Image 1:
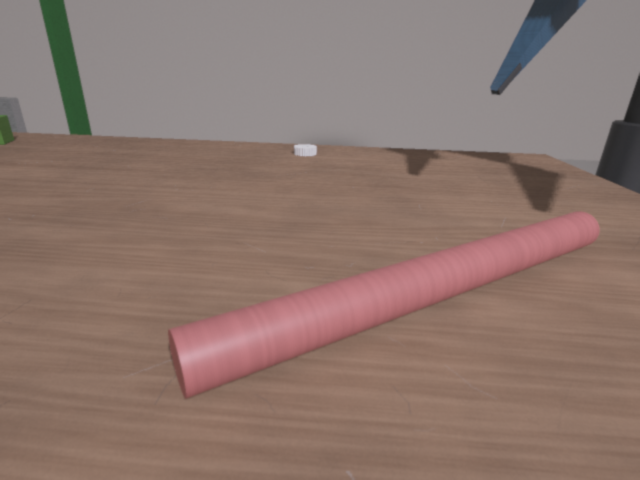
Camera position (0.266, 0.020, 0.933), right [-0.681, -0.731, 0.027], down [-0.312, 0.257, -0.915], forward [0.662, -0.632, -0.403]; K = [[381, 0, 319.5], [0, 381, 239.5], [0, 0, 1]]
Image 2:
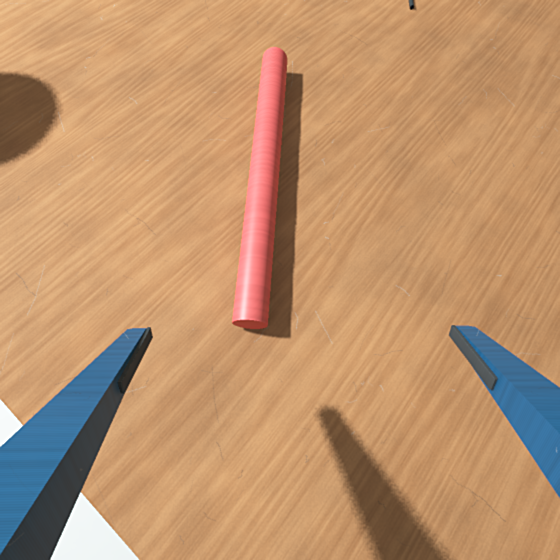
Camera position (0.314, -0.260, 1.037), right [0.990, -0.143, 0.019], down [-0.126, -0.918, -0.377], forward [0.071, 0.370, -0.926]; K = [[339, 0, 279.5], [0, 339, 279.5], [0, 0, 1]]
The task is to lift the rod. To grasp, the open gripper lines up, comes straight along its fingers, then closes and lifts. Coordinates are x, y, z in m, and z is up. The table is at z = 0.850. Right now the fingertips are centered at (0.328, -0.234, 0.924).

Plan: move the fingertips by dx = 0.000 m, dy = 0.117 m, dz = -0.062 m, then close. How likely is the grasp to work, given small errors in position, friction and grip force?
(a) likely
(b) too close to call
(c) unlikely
b
